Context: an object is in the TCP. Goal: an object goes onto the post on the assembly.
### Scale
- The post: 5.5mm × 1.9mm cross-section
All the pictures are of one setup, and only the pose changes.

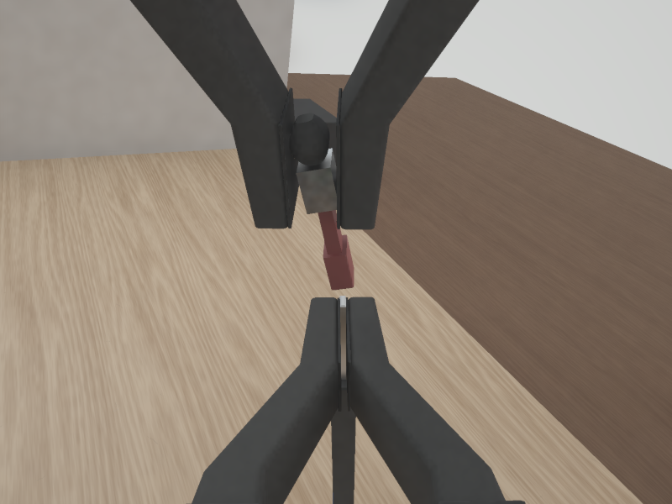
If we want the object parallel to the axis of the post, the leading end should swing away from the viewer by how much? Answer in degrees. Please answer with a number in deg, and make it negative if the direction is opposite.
-1
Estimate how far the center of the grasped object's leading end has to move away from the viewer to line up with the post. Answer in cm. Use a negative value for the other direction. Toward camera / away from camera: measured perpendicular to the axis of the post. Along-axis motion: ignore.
0.2
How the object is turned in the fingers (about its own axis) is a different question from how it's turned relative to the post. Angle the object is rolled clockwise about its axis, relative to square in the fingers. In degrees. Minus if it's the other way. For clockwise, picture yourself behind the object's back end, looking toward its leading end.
0
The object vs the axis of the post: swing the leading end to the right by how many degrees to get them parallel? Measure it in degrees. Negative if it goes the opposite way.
-11
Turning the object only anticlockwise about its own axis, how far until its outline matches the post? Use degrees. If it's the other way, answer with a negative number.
2
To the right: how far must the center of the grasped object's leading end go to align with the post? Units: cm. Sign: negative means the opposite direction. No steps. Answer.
0.0

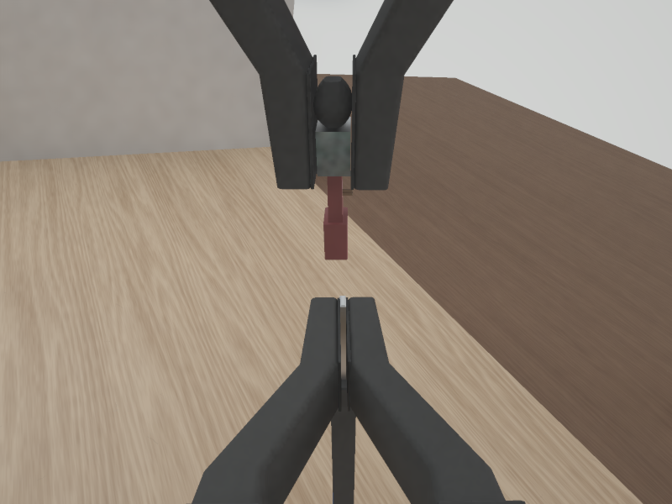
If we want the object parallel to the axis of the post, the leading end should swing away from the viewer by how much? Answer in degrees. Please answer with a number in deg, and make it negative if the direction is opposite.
0
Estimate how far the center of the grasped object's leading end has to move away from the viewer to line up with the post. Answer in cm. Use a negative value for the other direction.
-0.3
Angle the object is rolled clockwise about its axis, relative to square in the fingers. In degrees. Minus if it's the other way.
0
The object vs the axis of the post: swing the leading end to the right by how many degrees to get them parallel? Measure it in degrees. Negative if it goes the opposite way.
-1
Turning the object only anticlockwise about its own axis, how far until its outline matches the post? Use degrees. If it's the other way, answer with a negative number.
2
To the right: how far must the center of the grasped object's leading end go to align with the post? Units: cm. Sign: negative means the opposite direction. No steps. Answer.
0.2

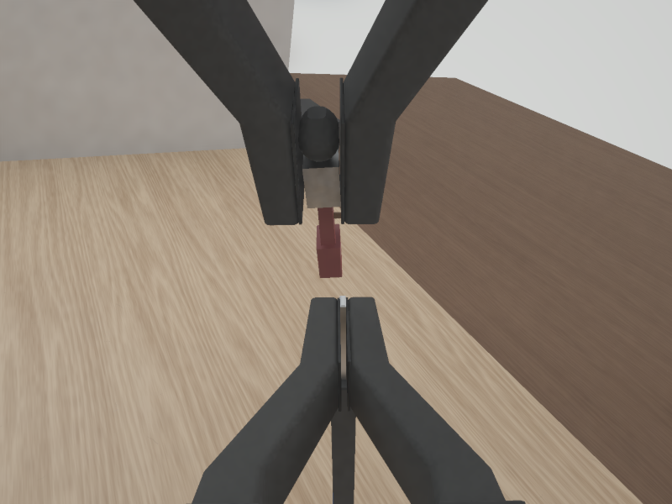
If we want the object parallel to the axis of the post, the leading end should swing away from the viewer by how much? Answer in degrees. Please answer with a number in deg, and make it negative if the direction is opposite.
-10
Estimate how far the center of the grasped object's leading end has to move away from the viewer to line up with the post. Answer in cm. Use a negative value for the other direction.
-0.1
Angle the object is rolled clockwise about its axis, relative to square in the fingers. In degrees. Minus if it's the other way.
0
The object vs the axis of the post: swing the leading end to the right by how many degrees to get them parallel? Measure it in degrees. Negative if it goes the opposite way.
-3
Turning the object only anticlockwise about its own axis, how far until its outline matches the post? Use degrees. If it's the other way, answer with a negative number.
0
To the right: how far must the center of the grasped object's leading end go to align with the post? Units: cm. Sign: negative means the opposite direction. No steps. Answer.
0.4

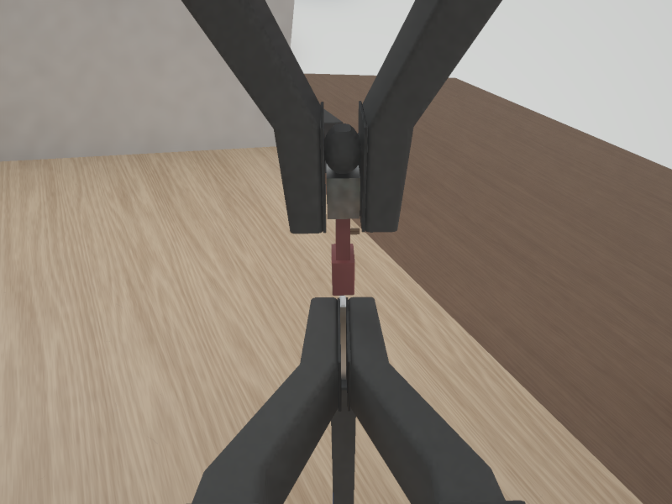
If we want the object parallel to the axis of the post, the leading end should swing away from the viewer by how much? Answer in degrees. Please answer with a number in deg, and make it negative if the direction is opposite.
0
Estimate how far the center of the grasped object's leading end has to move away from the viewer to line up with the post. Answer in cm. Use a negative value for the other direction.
0.0
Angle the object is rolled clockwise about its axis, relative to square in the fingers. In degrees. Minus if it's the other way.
0
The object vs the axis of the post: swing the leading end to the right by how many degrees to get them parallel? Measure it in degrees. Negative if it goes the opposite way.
0
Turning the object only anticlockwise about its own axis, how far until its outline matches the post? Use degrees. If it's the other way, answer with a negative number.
-1
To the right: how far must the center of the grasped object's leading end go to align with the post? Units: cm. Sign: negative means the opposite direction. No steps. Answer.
0.0

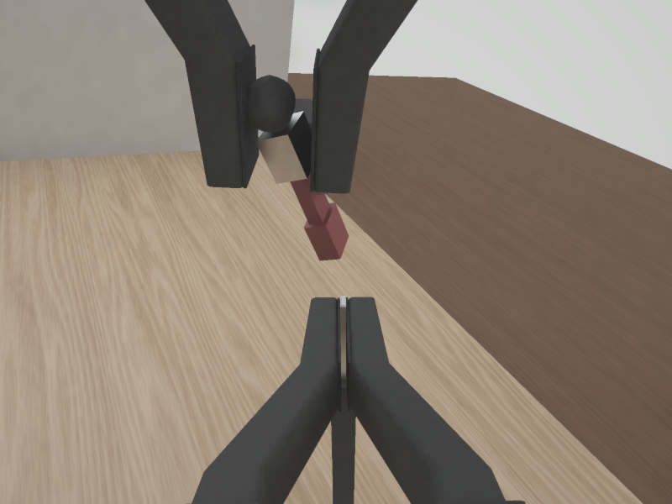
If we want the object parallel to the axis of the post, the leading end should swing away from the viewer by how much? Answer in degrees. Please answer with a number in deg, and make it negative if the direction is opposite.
-4
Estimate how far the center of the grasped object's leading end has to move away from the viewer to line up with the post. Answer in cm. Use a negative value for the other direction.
0.3
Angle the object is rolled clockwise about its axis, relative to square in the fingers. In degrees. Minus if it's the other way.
15
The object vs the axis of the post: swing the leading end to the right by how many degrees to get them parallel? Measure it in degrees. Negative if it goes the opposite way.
-19
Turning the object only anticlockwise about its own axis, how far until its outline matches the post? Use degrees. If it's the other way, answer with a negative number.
16
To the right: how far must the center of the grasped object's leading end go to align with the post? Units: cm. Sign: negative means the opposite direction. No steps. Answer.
0.2

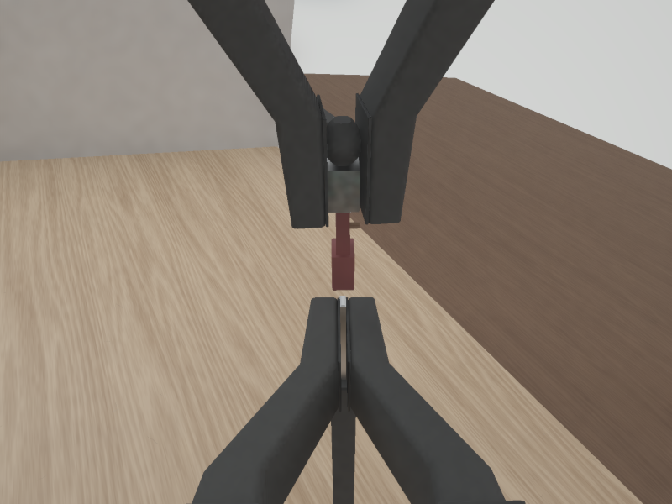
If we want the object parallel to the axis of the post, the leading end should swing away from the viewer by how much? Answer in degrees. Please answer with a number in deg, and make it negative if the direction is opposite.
0
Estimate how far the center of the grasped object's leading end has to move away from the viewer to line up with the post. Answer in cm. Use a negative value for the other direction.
0.0
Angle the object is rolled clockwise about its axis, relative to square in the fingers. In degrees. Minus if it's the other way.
5
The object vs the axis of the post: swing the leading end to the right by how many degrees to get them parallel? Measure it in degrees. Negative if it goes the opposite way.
0
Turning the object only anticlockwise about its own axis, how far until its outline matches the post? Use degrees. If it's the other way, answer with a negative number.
0
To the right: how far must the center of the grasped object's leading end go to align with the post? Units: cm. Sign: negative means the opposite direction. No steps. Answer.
0.0

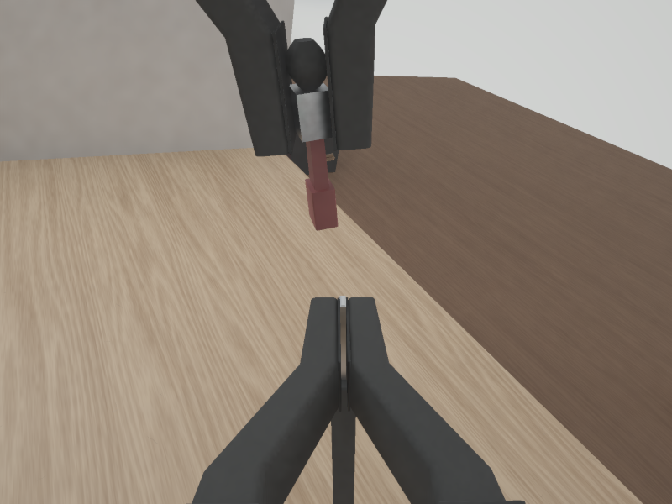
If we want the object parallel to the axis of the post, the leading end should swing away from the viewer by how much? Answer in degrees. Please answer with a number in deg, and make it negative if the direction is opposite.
1
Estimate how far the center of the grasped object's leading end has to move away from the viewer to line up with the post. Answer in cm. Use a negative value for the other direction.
-0.7
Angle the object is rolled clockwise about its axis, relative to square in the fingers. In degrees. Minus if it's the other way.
-14
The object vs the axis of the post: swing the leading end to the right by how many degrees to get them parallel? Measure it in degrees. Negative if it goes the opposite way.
-4
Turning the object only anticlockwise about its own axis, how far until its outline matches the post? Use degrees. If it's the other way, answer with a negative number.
-14
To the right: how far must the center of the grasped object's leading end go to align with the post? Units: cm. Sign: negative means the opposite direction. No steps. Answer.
0.6

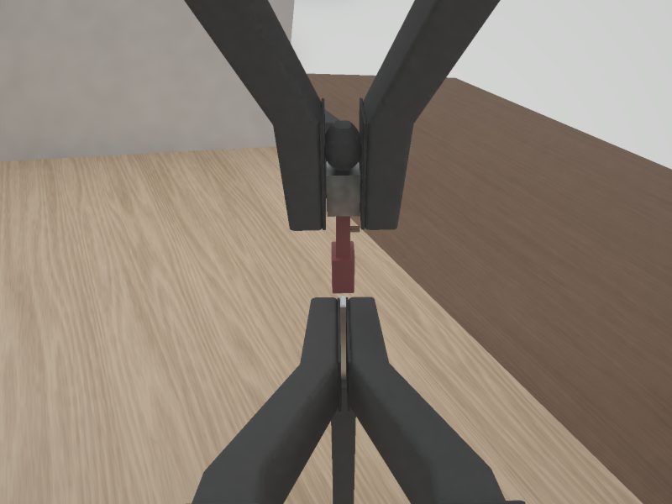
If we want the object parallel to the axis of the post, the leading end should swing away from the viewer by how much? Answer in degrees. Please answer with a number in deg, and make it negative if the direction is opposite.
0
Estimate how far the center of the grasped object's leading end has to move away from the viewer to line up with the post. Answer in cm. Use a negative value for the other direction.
0.0
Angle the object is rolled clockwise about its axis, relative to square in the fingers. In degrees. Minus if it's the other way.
0
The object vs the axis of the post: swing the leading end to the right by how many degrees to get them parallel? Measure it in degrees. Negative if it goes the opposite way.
0
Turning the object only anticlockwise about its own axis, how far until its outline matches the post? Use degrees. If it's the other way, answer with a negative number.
0
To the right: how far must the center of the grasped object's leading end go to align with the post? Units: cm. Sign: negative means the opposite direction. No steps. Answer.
0.0
